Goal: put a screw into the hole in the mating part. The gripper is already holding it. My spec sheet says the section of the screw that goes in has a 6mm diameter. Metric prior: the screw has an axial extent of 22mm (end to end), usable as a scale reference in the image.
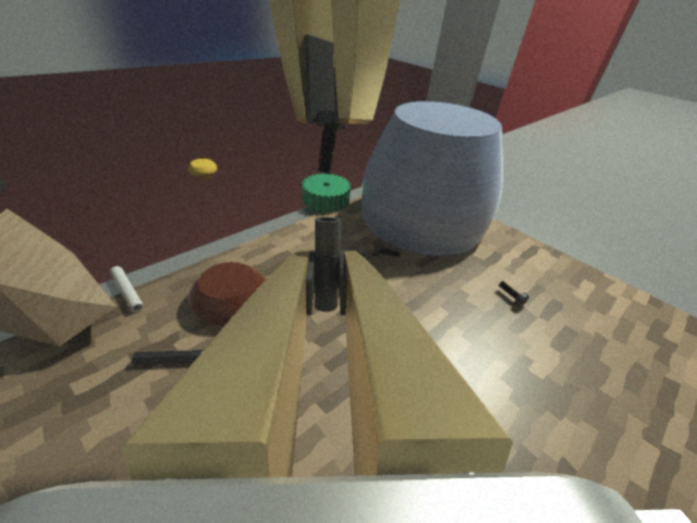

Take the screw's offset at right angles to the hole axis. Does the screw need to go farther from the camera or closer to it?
Closer to the camera, by 5 mm.
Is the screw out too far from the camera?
Yes
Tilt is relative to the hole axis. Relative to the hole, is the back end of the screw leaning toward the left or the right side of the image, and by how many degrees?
Toward the right side, 6.9 degrees
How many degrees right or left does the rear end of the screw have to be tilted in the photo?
6.9° left.
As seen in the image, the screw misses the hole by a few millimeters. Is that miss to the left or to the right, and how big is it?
To the left, 2 mm
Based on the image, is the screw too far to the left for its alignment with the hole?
Yes
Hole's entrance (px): (327, 219)
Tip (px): (323, 173)
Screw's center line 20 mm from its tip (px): (331, 119)
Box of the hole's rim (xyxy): [318, 217, 336, 221]
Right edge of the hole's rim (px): (336, 219)
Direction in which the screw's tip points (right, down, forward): [-0.15, 0.97, 0.20]
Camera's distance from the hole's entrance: 13.7 cm
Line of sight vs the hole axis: 77.7°
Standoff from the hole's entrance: 17 mm
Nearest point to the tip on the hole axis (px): (328, 174)
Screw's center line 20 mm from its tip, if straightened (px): (324, 117)
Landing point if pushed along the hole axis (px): (323, 216)
